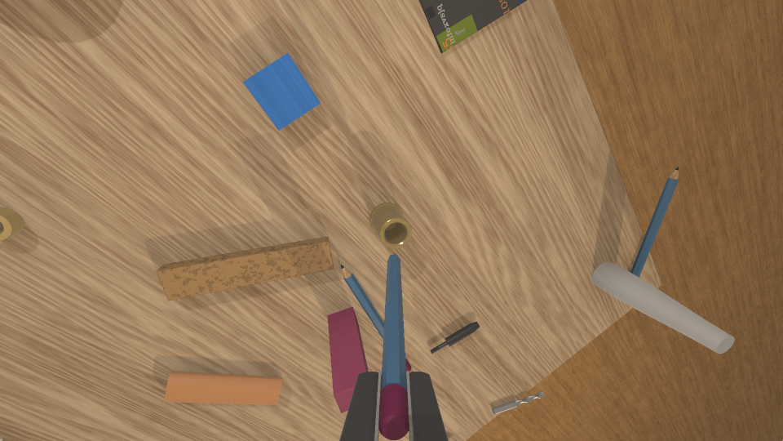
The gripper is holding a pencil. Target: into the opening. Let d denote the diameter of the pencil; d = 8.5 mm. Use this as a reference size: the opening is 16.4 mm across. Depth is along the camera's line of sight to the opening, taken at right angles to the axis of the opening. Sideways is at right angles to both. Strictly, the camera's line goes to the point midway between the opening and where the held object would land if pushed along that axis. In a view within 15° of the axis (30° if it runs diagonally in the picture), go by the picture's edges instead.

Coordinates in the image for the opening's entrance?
(396, 234)
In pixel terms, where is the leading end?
(393, 253)
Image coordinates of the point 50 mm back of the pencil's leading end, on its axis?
(393, 287)
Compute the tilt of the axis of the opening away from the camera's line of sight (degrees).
27°
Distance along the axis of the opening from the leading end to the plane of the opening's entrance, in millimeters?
5.8 mm
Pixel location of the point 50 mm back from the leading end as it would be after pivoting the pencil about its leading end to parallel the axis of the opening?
(415, 293)
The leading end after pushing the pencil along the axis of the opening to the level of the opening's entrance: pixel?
(391, 250)
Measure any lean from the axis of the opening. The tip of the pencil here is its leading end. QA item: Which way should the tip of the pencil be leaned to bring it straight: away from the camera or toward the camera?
The tip should be leaned 12° toward the camera.
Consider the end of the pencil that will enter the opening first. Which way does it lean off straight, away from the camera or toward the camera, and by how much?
Away from the camera, 12°
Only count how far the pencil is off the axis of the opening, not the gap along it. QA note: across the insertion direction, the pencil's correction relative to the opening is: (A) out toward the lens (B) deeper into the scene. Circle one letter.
A
